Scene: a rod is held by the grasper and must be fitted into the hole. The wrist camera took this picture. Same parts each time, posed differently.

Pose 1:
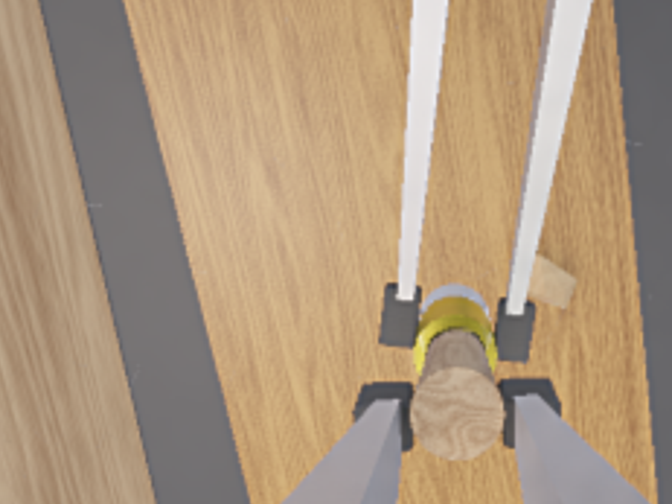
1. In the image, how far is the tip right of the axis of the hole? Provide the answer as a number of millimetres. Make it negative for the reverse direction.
0
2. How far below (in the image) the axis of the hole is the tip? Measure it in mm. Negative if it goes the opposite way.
0
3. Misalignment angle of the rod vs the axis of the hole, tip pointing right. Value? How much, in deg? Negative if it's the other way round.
0
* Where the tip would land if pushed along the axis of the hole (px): (455, 355)
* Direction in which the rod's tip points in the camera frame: [-0.03, -0.17, 0.99]

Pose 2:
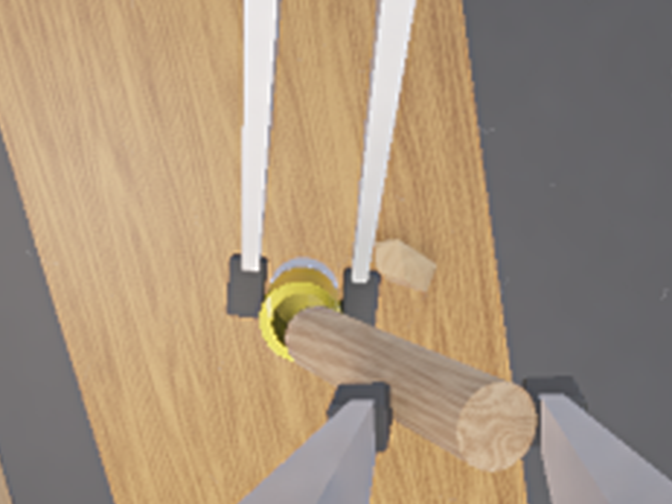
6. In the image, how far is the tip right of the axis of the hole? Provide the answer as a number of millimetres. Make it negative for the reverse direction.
4
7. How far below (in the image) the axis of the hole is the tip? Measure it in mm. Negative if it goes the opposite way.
-1
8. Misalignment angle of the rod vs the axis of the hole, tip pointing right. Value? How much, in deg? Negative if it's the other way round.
-20
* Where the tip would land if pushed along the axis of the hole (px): (316, 319)
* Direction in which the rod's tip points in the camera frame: [-0.50, -0.25, 0.83]

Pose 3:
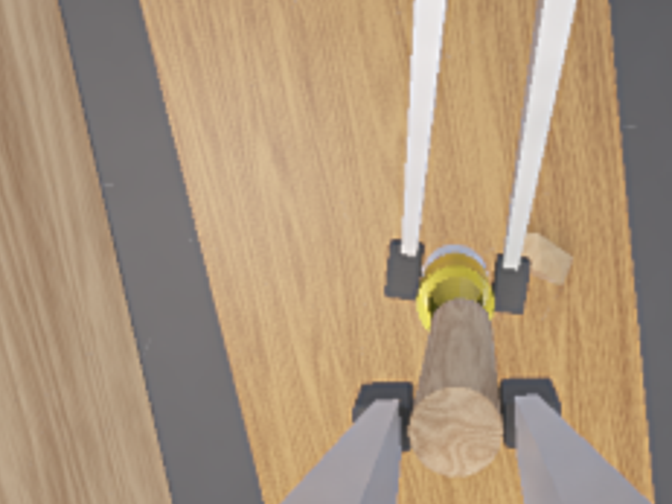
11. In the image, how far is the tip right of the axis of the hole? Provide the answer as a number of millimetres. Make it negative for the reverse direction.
1
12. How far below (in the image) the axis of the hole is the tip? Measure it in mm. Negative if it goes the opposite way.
1
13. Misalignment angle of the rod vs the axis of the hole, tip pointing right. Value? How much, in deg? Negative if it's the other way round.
1
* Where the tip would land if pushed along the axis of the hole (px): (459, 309)
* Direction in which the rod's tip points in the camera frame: [-0.02, -0.29, 0.96]

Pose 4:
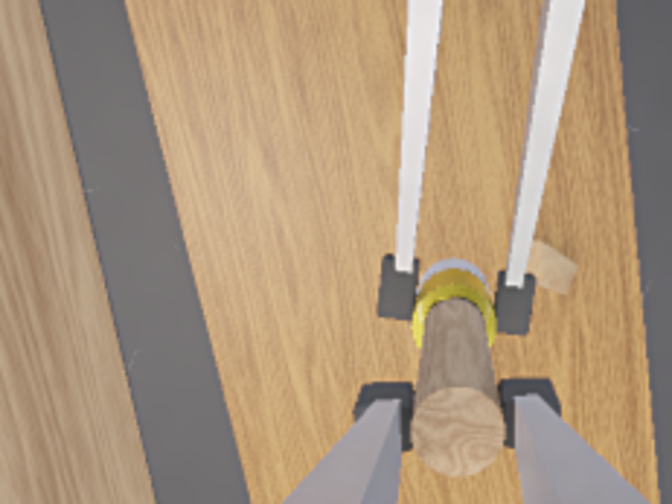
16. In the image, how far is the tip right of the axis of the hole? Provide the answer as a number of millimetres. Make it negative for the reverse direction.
0
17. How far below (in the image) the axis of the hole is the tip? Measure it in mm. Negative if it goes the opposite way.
0
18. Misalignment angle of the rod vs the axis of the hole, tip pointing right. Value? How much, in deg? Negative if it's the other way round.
0
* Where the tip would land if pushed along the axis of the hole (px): (454, 326)
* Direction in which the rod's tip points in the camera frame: [-0.04, -0.29, 0.96]

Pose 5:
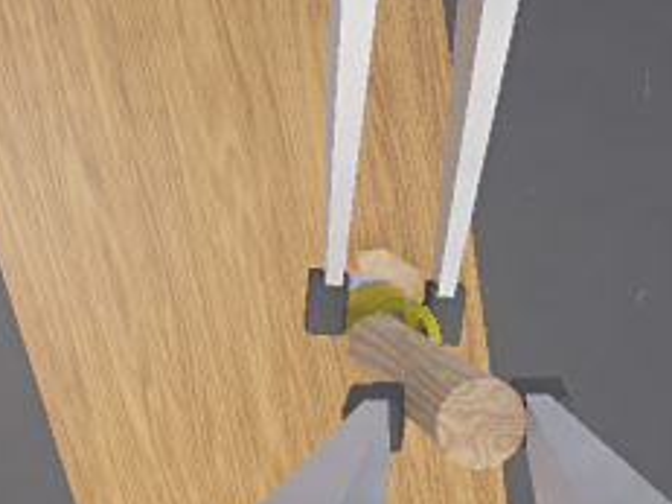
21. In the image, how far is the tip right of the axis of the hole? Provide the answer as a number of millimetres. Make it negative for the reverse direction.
-5
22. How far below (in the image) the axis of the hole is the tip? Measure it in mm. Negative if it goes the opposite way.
1
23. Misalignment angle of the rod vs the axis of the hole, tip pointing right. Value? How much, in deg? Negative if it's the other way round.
-2
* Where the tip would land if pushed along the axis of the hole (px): (377, 344)
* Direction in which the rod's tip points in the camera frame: [-0.30, -0.23, 0.92]

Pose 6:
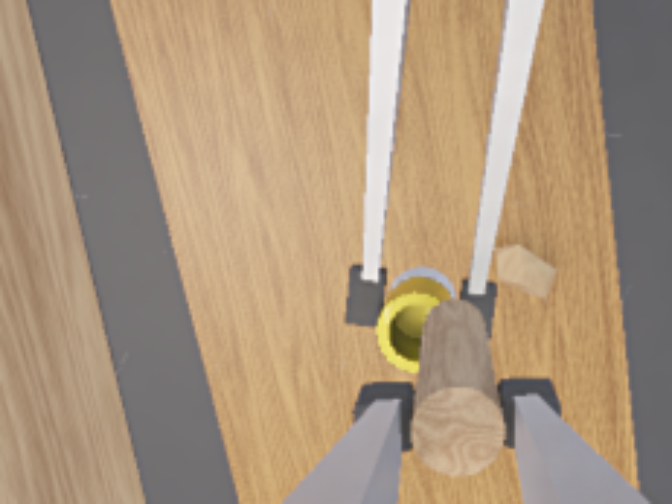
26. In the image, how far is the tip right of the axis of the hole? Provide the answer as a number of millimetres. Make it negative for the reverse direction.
10
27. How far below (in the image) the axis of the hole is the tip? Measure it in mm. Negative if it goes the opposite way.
-4
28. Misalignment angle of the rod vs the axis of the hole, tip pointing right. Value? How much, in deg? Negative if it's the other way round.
0
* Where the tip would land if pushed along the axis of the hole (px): (454, 317)
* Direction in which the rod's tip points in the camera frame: [-0.04, -0.29, 0.96]

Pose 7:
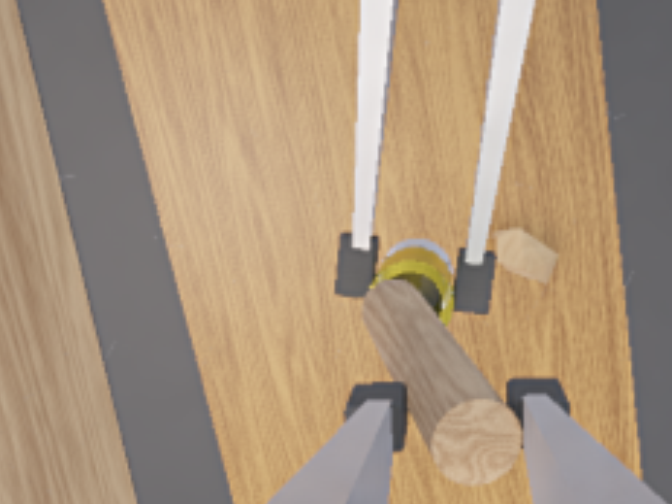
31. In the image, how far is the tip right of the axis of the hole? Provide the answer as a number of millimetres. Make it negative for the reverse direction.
-4
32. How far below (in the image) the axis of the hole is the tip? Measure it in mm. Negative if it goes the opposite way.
1
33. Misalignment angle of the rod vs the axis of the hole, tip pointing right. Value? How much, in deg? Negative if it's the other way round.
-12
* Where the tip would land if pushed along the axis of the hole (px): (393, 307)
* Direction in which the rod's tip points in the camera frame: [-0.25, -0.36, 0.90]

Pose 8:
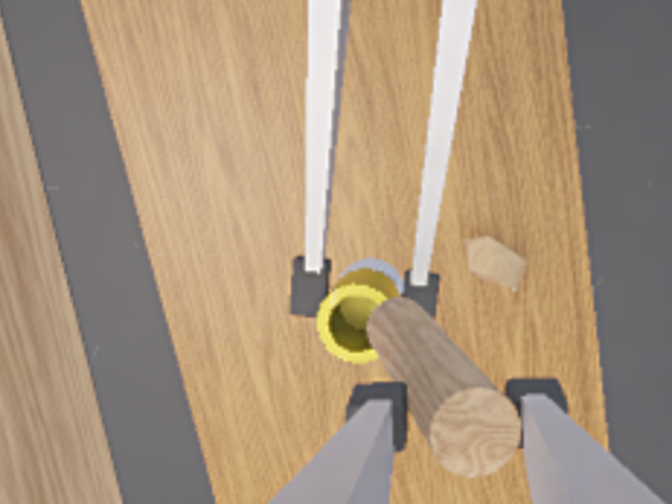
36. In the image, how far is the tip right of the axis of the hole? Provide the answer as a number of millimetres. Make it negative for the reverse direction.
12
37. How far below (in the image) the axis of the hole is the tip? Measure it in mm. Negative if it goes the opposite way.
-3
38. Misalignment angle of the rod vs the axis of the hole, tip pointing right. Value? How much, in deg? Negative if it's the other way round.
-11
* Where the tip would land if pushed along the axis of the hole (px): (402, 311)
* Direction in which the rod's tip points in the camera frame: [-0.23, -0.29, 0.93]
